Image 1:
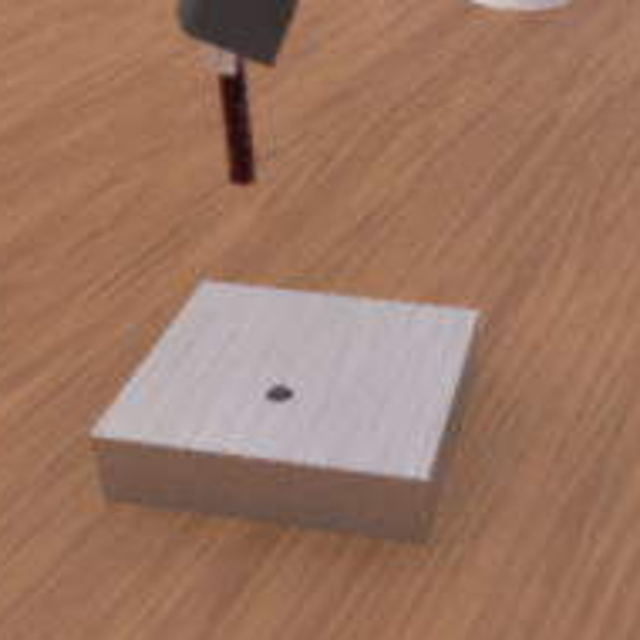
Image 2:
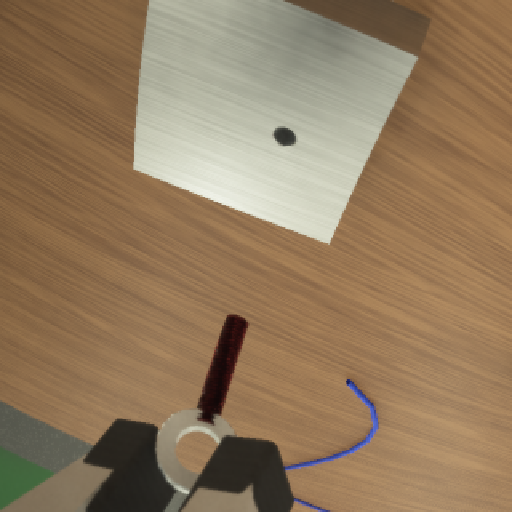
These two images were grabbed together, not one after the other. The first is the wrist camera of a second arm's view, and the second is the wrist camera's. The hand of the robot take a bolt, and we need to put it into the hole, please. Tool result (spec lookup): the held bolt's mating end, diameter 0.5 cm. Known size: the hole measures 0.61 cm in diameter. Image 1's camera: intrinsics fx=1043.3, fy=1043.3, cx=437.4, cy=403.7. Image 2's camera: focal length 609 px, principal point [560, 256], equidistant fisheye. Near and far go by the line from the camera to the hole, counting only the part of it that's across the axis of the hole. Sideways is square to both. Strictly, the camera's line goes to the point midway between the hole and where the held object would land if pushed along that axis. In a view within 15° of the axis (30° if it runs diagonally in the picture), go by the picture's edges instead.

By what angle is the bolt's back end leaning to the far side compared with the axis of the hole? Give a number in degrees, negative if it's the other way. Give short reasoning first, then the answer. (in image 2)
If it were straight, the bolt would be seen about 61° from end-on
It's seen about 61° from end-on
Its back end leans 61 - 61 = 0°
=> 0
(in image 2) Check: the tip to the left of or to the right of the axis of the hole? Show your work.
Tip at [237, 320], hole at [284, 137]
Gap along the axis ≈ 52.0 mm
Pushed straight in, it lands at [305, 147]
Its miss has a component of 22.9 px right
Scale that way ≈ 3.89 px/mm
Offset = 22.9 / 3.89 = 5.9 mm
=> right
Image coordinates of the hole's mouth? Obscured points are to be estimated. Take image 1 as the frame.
[279, 393]
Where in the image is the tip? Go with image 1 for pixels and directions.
[243, 180]
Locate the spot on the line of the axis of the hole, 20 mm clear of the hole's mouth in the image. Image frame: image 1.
[271, 314]
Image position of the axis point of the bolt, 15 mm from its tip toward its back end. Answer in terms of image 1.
[234, 100]
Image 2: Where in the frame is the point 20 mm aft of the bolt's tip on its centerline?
[209, 411]
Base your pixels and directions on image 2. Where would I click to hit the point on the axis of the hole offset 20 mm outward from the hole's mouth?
[258, 193]
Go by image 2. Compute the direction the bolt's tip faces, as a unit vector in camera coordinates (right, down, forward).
[-0.01, -0.76, 0.64]
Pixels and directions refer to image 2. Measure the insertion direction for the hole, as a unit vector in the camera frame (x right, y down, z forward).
[-0.01, -0.76, 0.64]
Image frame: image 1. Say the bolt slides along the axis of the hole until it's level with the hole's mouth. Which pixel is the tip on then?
[269, 408]
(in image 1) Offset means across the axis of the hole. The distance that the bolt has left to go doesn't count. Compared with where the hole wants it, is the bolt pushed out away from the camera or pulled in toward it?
Pulled in
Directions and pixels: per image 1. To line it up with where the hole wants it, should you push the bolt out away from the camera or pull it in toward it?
Push out
